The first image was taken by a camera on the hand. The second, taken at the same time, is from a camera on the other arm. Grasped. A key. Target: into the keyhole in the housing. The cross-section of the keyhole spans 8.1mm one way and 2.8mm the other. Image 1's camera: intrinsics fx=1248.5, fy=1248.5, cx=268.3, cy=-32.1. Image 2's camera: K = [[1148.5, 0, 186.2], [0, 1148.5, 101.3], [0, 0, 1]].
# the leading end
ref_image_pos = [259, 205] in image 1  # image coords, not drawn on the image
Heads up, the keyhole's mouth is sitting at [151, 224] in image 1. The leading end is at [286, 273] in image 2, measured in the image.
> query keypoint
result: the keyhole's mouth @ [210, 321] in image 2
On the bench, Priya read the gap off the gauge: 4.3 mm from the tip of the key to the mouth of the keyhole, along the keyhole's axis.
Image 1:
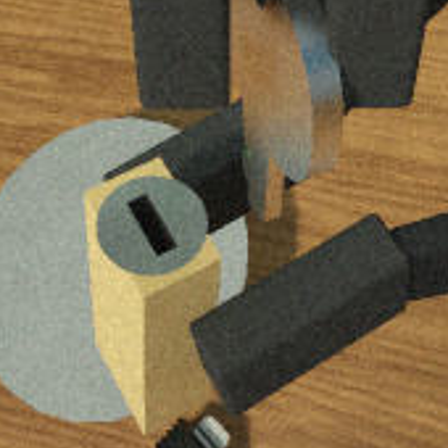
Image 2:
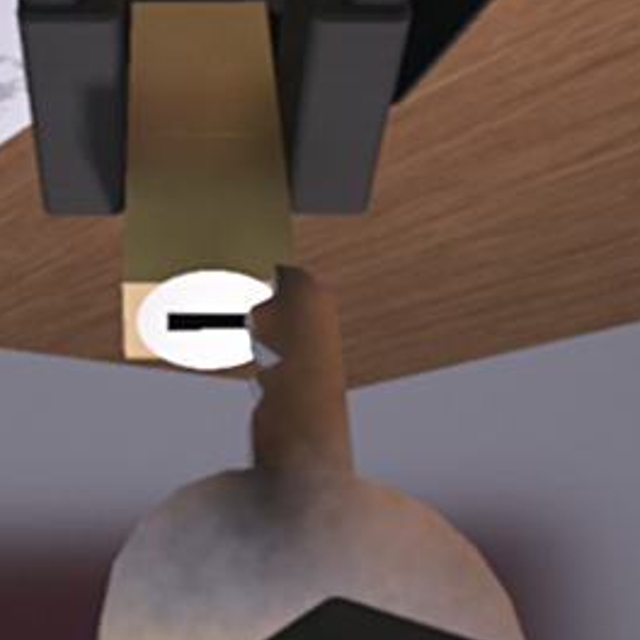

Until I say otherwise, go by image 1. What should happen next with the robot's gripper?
Tilt the key's back end 2 degrees right, pivoting on its leading end. Roll it 8 degrees counterclockwise, as seen from its back end. Move the key 13 mm left and 1 mm toward the camera. Then guide it straight in.
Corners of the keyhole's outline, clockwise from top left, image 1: [126, 203], [146, 193], [178, 246], [157, 257]
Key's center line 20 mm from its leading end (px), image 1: [265, 109]
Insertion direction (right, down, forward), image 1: [-0.07, 0.64, 0.76]
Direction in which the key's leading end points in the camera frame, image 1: [-0.04, 0.65, 0.76]
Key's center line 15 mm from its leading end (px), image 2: [297, 431]
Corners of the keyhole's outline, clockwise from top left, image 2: [165, 311], [255, 310], [253, 330], [165, 331]
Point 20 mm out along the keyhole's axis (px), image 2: [218, 520]
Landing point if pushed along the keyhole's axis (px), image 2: [281, 235]
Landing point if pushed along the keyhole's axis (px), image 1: [257, 223]

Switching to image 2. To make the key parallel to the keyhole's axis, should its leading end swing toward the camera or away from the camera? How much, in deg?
2 degrees away
